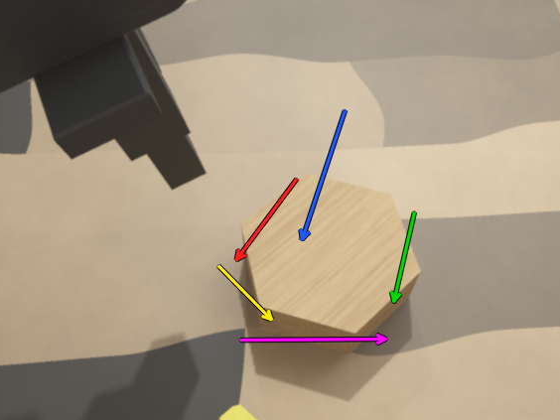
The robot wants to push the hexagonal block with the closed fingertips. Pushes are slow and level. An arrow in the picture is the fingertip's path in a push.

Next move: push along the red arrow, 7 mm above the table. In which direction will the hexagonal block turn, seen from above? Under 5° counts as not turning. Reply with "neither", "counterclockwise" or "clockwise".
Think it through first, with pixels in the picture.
The push goes from (296, 179) to (236, 259).
In the picture, it goes mostly down.
The center of mass is at (327, 261). Projected to the push's height, it's at (326, 266).
The push's line passes left of the center of mass.
Pushing down, left of the center of mass, turns it counterclockwise.
Answer: counterclockwise
